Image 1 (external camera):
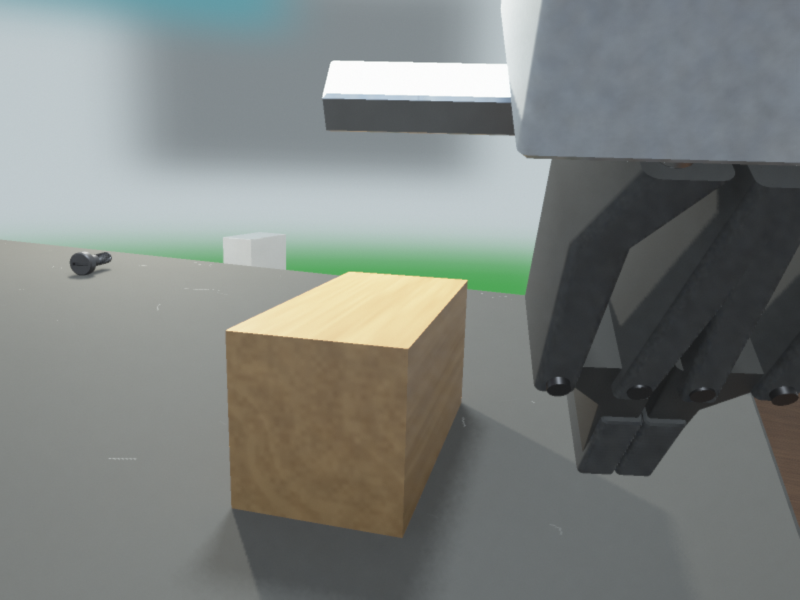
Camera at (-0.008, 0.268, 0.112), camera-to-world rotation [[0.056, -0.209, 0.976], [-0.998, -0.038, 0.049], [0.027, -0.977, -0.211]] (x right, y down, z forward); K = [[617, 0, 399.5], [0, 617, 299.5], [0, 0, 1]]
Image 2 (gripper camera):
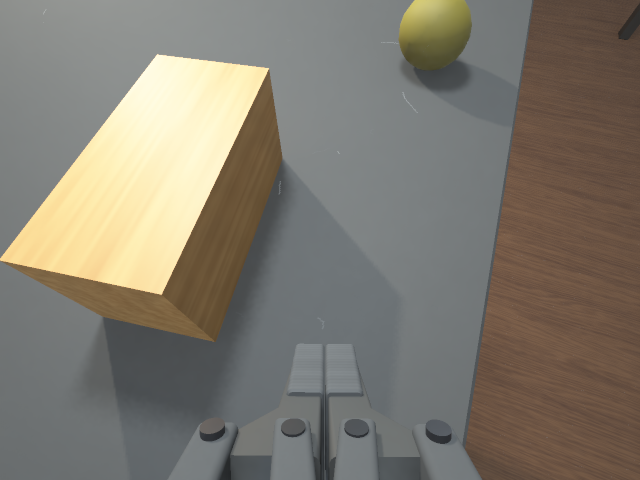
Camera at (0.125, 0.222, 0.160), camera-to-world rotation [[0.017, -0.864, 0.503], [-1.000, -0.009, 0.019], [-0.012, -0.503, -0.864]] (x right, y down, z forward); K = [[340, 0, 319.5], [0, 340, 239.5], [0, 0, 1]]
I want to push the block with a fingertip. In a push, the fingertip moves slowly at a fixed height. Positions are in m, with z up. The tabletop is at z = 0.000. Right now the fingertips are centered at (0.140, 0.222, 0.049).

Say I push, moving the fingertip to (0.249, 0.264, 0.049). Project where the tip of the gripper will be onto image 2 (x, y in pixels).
(237, 130)

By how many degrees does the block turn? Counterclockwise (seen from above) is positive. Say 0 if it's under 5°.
13
